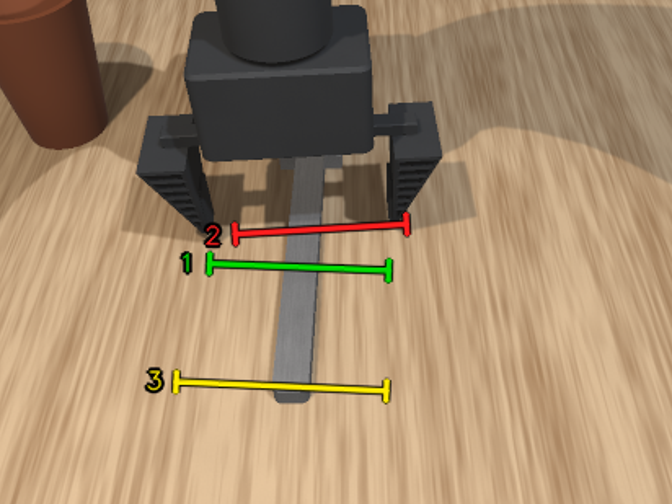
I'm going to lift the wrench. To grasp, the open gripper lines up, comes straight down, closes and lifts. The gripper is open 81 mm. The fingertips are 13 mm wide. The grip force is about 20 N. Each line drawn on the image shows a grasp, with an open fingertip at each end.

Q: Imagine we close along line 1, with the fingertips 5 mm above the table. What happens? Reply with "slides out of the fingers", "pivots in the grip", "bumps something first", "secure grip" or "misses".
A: secure grip
